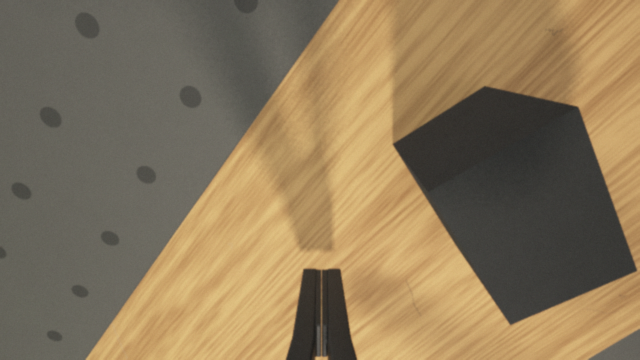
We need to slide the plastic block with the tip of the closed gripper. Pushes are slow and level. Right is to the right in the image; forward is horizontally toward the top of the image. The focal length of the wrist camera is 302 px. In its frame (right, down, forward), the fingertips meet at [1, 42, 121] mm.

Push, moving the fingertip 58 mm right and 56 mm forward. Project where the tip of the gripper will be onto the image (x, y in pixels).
[498, 153]

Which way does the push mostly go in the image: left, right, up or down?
right

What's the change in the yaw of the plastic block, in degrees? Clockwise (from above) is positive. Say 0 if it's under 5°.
33

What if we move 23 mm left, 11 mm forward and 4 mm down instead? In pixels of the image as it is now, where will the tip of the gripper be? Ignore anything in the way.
[265, 256]
